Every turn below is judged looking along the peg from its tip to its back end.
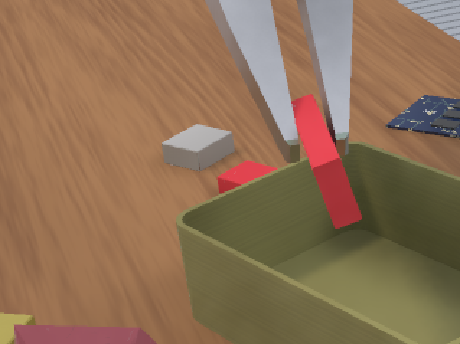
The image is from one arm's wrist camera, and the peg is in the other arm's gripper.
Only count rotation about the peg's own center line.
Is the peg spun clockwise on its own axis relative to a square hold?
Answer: No
